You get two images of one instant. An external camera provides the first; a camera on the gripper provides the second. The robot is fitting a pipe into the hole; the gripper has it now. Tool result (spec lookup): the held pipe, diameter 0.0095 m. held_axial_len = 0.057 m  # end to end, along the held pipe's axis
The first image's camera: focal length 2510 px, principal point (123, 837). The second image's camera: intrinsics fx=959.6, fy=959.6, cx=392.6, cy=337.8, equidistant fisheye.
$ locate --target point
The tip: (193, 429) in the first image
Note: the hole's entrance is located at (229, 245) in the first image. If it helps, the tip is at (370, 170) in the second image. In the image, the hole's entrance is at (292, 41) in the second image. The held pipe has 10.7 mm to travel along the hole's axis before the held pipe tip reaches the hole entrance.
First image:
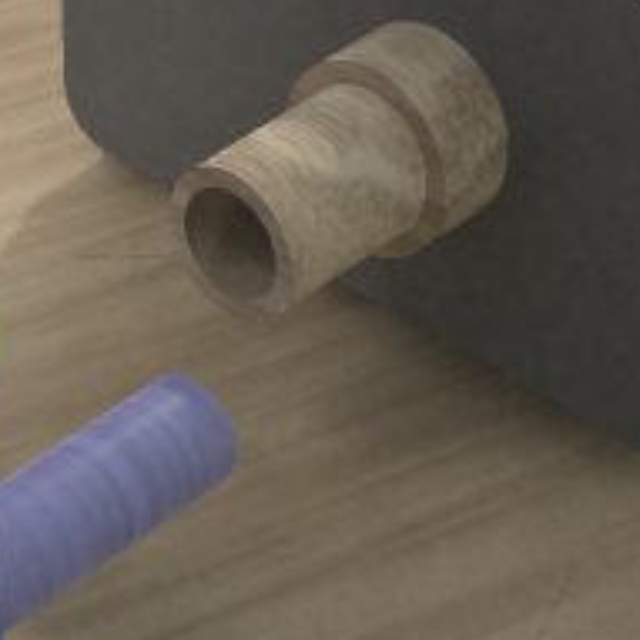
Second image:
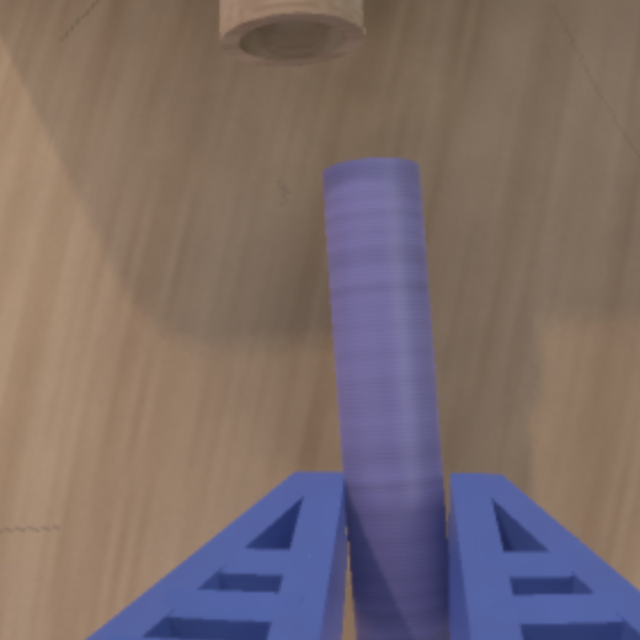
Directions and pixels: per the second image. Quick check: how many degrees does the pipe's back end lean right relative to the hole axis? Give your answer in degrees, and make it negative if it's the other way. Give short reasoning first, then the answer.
Tip at (370, 170)
30 mm back along its center line: (393, 480)
If it were straight, that would be at (393, 480)
The difference has a component of 0.0 px left
At about 10.53 px/mm, that's 0.0 / 10.53 = 0.0 mm
Its back end leans asin(0.0 / 30) = 0° that way
Answer: 0
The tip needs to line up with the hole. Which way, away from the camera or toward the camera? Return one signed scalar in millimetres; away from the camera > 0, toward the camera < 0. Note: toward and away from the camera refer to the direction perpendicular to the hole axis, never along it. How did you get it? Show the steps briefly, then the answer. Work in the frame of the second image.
The second image: tip at (370, 170), hole at (292, 41)
The first image: tip at (193, 429), hole at (229, 245)
Let g be the gap along the axis, d the offset away from the second image's camera, and s the offset to the right in the second image
s ≈ 6.6 mm
In the second image it looks 12.9 mm out along the axis: 0.93 g + 0.37 d - 0.01 s = 12.9
In the first image it looks 10.5 mm across the axis (down is positive): 0.64 d + 0.76 s = 10.5
Solving: g = 10.5 mm, d = 8.6 mm
Answer: -8.6
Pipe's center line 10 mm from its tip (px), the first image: (104, 489)
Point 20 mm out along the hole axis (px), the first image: (50, 358)
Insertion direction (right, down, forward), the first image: [0.69, -0.54, 0.48]
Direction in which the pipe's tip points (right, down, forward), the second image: [-0.07, -1.00, 0.07]
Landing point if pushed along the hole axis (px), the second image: (363, 67)
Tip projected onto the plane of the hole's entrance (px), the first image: (283, 368)
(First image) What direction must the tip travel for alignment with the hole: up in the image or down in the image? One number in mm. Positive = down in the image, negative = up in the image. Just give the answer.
-10.4
